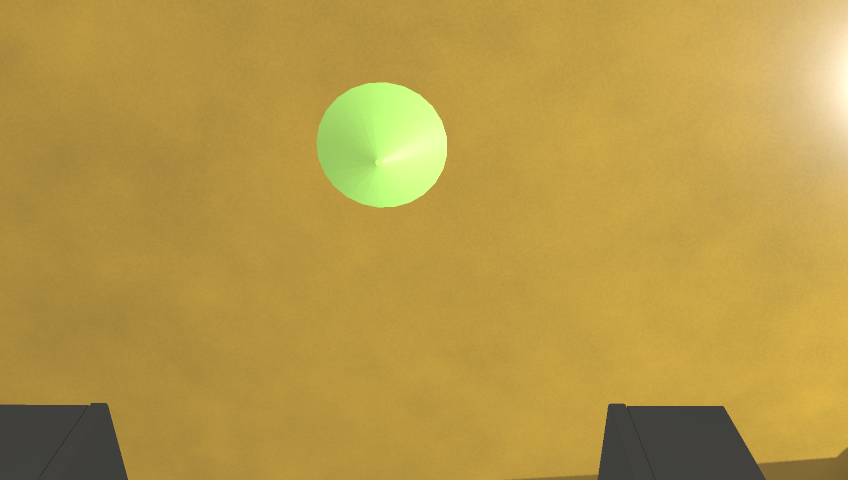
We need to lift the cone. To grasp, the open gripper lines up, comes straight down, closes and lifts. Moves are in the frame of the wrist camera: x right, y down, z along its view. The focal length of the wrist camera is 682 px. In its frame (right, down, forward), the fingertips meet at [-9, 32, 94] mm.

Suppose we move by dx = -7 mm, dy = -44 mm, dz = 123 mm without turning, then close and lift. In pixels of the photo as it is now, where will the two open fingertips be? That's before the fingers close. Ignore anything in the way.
[272, 199] and [476, 199]

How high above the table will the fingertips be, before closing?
9 mm

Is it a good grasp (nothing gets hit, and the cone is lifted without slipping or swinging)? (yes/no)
no

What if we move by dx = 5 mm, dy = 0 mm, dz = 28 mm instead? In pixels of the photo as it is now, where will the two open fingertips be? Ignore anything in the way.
[221, 416] and [585, 417]
